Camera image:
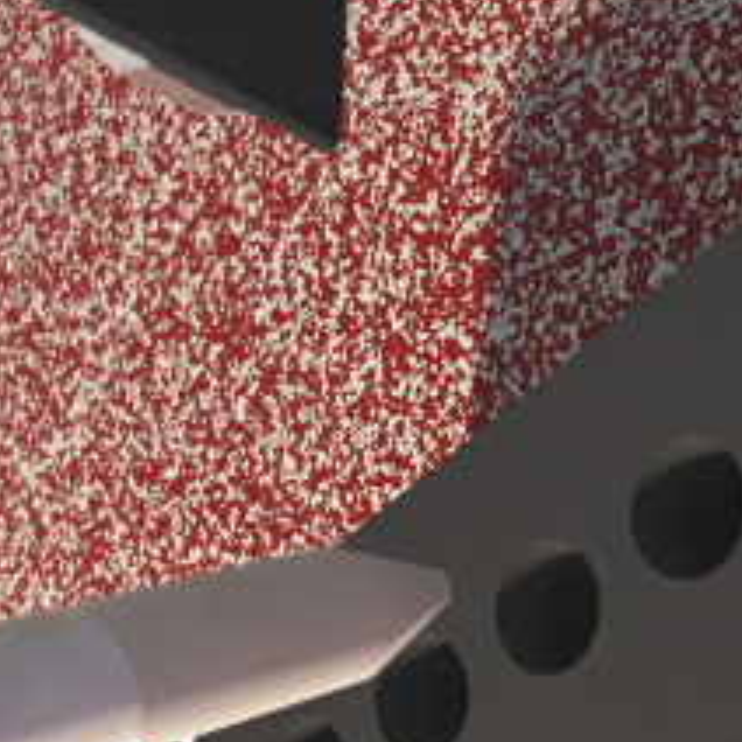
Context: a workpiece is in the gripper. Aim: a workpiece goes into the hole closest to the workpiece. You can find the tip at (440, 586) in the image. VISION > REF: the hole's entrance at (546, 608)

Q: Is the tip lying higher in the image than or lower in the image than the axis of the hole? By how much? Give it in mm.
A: Higher, 0.7 mm
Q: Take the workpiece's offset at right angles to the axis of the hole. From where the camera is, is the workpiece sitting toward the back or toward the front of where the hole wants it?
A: front
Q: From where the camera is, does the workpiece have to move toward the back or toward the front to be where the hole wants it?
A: back
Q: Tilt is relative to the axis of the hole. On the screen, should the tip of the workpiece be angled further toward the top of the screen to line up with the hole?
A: No
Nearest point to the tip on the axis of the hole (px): (396, 590)
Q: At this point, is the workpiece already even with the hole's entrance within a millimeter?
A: No
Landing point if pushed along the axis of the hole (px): (588, 604)
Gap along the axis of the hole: 16.3 mm
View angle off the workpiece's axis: 53 deg
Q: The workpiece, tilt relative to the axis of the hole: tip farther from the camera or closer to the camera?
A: Closer
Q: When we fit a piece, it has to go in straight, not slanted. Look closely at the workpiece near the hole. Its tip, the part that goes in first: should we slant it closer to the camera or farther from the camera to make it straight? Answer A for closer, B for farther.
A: B
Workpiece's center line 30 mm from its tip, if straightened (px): (15, 532)
